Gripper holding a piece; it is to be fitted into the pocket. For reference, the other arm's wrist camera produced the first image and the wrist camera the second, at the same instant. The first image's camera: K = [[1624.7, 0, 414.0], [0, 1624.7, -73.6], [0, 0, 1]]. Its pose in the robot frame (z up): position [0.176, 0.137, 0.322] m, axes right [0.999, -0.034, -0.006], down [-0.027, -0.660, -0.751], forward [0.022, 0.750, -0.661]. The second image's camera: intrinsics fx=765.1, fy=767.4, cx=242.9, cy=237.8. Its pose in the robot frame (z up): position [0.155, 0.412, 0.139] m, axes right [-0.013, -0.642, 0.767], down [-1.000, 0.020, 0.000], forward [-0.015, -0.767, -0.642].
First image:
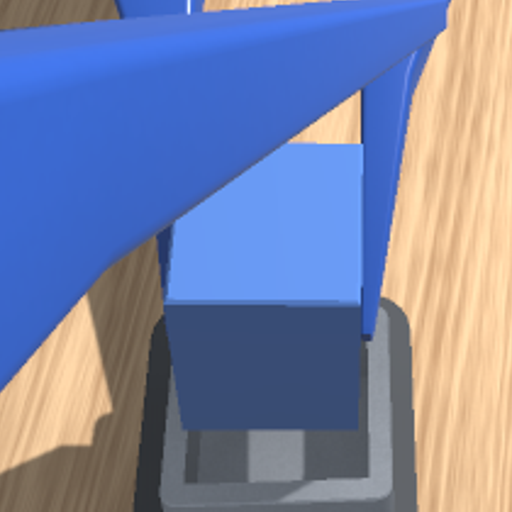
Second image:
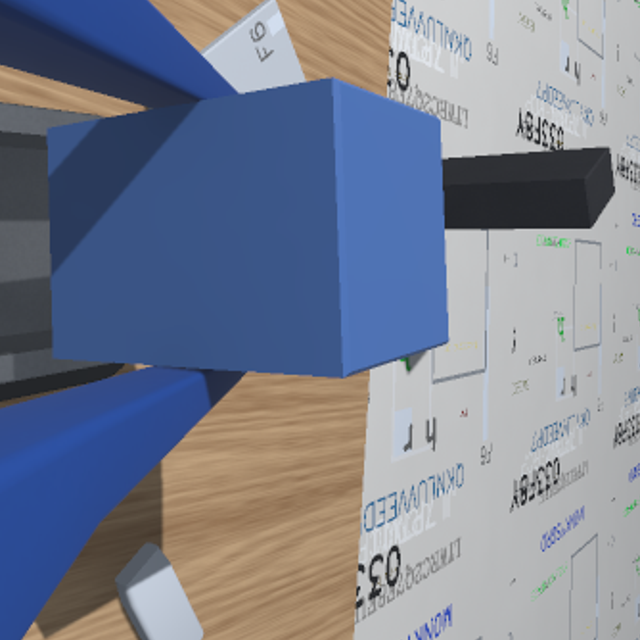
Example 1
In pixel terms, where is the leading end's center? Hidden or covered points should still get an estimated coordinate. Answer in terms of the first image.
(274, 352)
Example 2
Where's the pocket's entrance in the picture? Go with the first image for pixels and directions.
(279, 399)
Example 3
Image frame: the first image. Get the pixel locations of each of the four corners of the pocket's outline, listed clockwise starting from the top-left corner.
(195, 327), (367, 321), (369, 478), (183, 484)
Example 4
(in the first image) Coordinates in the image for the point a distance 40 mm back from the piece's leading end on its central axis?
(268, 245)
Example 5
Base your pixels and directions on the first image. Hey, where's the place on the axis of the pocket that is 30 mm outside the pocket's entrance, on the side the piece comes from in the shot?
(269, 313)
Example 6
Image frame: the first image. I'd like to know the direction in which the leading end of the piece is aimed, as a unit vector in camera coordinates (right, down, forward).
[-0.04, 0.68, 0.73]
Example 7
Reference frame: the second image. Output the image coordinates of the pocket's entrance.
(85, 241)
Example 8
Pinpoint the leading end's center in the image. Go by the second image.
(125, 242)
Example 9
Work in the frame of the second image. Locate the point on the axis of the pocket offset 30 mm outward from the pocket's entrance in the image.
(208, 241)
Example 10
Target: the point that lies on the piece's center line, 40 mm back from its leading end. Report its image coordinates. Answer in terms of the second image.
(341, 231)
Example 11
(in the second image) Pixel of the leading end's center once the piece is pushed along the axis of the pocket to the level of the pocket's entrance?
(75, 242)
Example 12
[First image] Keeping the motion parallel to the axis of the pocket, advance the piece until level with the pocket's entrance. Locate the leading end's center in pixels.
(278, 389)
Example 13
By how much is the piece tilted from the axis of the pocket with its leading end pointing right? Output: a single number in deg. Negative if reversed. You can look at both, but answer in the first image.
-1
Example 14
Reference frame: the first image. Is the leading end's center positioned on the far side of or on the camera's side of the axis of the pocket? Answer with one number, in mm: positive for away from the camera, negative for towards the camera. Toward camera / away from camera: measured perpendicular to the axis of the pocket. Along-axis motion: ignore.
+2.4
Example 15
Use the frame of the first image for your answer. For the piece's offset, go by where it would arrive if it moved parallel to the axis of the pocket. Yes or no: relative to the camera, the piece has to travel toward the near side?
Yes
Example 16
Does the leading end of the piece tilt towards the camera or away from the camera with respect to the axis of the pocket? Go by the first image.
Away
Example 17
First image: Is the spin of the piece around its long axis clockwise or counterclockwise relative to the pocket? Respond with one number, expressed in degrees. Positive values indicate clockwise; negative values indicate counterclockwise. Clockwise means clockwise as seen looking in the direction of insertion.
+1
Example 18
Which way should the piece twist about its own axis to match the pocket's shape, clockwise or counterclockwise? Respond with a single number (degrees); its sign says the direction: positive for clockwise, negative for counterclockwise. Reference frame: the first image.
-1
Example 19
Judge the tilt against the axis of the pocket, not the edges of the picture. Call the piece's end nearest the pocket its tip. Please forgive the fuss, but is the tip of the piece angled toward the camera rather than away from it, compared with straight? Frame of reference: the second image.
Yes
